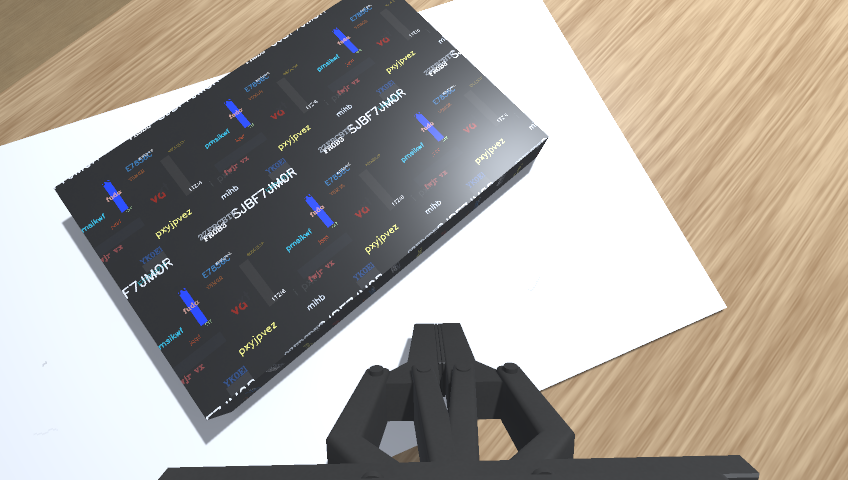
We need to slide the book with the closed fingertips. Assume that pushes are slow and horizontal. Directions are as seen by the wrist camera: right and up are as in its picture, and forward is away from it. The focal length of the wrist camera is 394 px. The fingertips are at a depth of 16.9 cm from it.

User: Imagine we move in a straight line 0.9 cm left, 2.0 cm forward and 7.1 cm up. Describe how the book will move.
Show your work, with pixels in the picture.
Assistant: The push goes from (437, 337) to (417, 178).
In the picture, it goes mostly up.
The center of mass is at (312, 171).
The push's line passes right of the center of mass.
Pushing up, right of the center of mass, turns it counterclockwise.
Answer: It slides, and turns counterclockwise by about 20° (seen from above).

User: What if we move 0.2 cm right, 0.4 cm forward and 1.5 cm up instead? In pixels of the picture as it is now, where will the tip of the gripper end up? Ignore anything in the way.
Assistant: (442, 300)
